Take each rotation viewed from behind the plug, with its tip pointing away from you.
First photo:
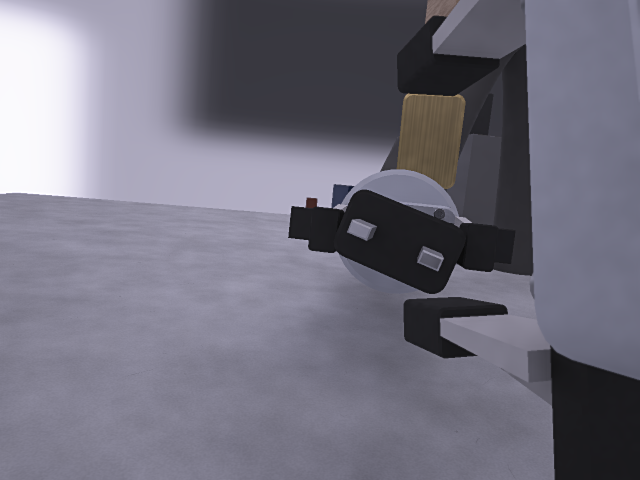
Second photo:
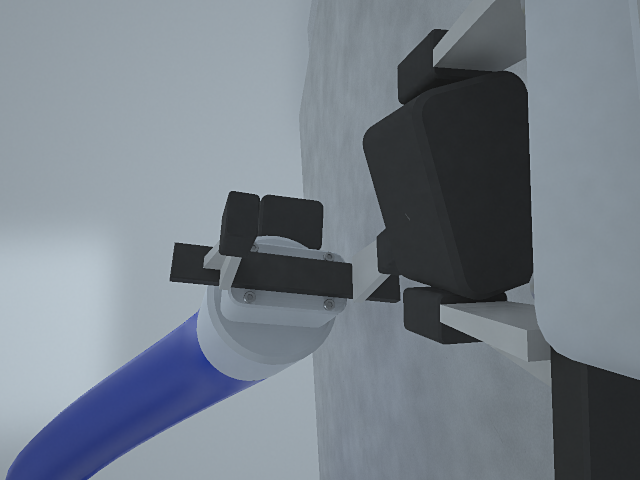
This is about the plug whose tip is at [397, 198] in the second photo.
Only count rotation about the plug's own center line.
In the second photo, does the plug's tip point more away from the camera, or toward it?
Away
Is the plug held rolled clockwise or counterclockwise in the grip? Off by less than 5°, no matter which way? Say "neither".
Counterclockwise
